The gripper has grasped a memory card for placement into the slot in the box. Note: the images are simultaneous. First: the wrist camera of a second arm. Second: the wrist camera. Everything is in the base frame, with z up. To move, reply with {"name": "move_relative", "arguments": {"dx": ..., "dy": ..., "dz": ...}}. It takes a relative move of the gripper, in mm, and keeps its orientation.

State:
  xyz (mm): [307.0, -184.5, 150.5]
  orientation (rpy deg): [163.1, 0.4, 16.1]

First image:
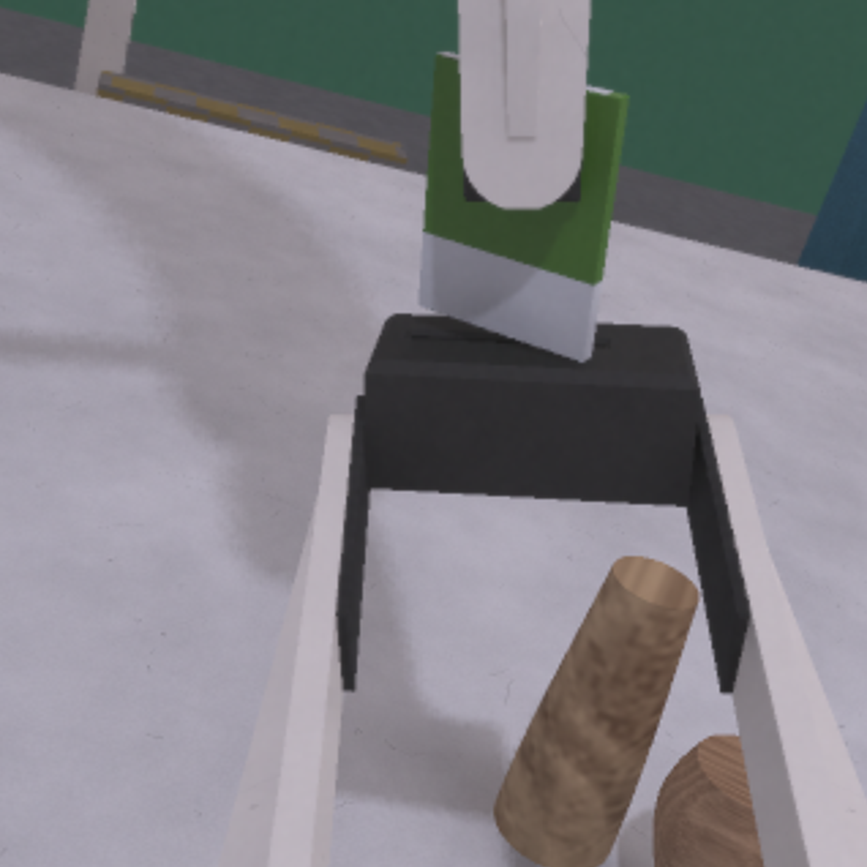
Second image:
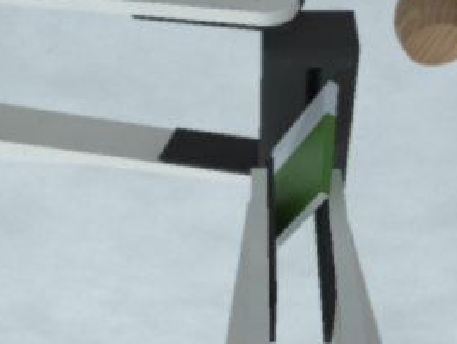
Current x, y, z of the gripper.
[307.0, -184.5, 150.5]
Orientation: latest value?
[163.1, 0.4, 16.1]
